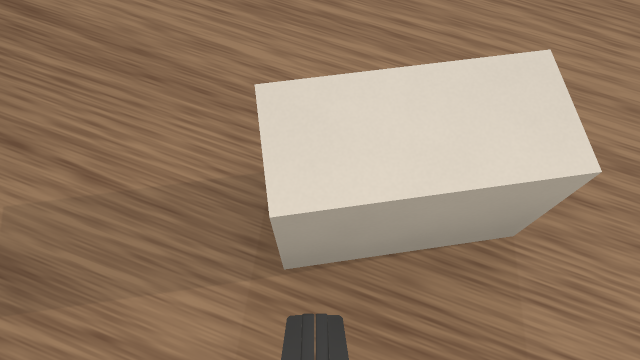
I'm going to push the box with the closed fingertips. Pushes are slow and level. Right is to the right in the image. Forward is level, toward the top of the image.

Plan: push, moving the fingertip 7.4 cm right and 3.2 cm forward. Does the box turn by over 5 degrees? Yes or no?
No

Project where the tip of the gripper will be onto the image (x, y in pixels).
[625, 185]
